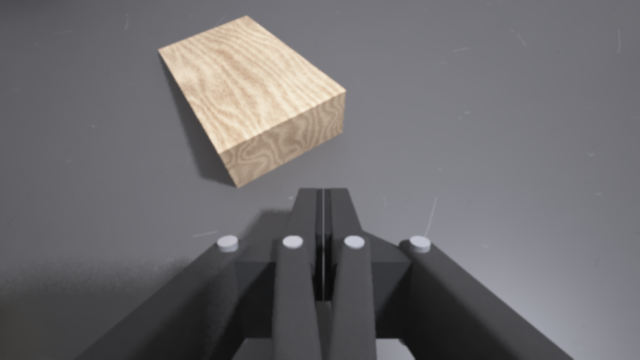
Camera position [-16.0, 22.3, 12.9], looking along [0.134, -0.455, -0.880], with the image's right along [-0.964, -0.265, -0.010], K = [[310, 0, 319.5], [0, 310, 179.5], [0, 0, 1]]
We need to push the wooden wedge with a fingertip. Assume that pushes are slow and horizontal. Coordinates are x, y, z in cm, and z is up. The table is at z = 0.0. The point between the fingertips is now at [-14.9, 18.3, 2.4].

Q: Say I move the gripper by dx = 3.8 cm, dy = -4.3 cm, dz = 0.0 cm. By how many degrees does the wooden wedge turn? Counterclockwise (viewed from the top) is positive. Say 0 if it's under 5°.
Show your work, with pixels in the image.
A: The push goes from [323, 217] to [266, 107].
In the image, it goes mostly up.
The center of mass is at [251, 93]. Projected to the push's height, it's at [246, 73].
The push's line passes through the center of mass.
Pushing up, through the center of mass, slides it with almost no turn.
Answer: 0

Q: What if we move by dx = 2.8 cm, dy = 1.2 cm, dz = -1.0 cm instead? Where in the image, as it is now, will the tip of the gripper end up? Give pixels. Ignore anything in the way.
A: [246, 238]
